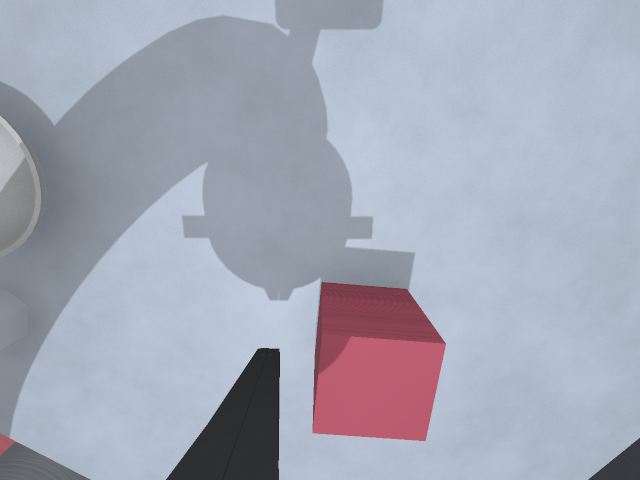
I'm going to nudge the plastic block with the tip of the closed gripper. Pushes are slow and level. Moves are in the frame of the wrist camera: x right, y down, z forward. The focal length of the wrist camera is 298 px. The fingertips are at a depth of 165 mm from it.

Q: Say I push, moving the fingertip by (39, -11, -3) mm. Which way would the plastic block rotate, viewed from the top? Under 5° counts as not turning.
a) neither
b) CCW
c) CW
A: c

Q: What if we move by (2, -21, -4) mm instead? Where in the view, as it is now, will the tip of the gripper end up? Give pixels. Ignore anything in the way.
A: (271, 315)

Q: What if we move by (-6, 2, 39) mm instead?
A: (270, 333)
